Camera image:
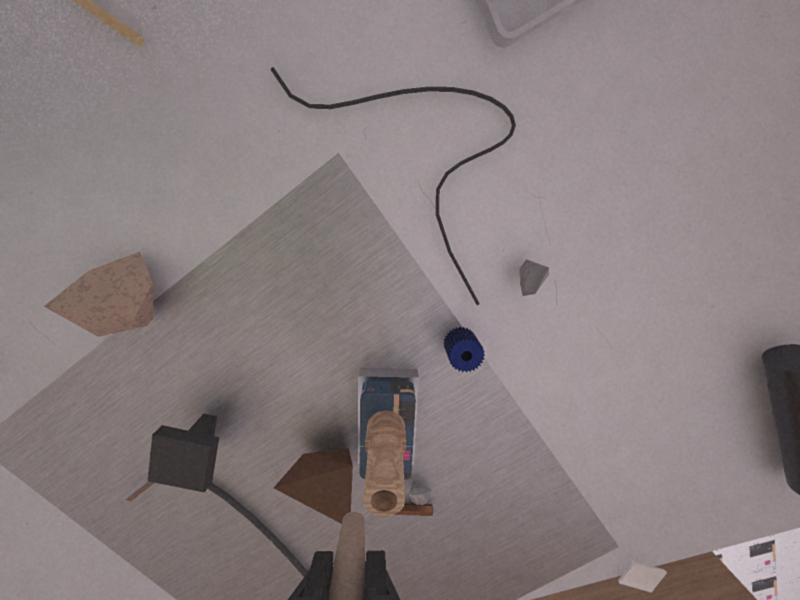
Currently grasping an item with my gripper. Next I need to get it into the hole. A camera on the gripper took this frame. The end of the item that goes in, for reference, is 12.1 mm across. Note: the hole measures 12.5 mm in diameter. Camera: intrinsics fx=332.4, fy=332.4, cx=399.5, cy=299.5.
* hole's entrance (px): (384, 501)
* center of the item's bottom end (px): (353, 520)
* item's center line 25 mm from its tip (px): (347, 583)
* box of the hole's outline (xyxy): [370, 490, 397, 511]
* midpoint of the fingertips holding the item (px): (349, 564)
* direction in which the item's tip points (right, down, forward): [-0.05, -0.29, 0.96]
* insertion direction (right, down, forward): [-0.02, -0.27, 0.96]
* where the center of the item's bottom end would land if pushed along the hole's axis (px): (355, 504)
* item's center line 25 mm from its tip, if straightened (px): (345, 582)
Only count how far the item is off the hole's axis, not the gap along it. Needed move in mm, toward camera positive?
2.6 mm
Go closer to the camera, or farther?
Closer.
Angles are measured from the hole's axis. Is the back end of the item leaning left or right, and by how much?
Right, 2°
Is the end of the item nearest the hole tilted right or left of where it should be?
left
